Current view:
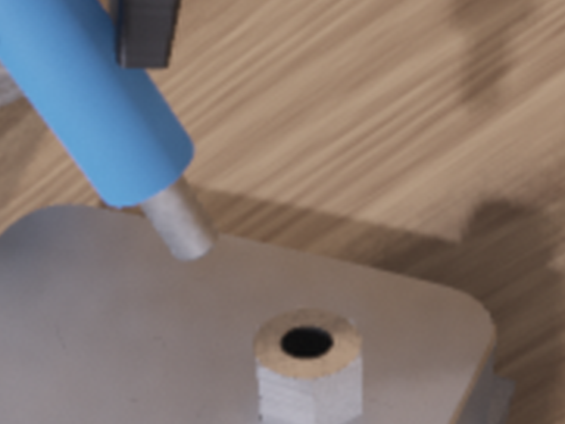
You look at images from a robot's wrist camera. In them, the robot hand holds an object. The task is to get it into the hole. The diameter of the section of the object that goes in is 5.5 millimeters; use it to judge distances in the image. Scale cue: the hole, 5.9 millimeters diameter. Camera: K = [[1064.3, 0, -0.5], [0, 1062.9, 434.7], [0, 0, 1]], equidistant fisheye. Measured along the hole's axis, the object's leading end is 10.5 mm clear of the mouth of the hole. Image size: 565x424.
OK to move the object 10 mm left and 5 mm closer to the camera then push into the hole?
Not yet. That move goes the wrong way. Tilt the object's tail end 22° right, pivoting on its tip. Move the object 10 mm right and 5 mm closer to the camera. Then slide it straight in.
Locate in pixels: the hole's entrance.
[306, 342]
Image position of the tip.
[199, 247]
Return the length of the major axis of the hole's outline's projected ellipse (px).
54 px
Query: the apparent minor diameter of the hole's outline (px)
35 px
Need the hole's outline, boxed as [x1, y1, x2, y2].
[279, 325, 333, 360]
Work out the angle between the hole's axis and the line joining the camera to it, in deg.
50°
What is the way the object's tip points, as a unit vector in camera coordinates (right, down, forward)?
[0.57, 0.61, 0.55]
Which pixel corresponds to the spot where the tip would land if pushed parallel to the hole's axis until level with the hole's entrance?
[210, 324]
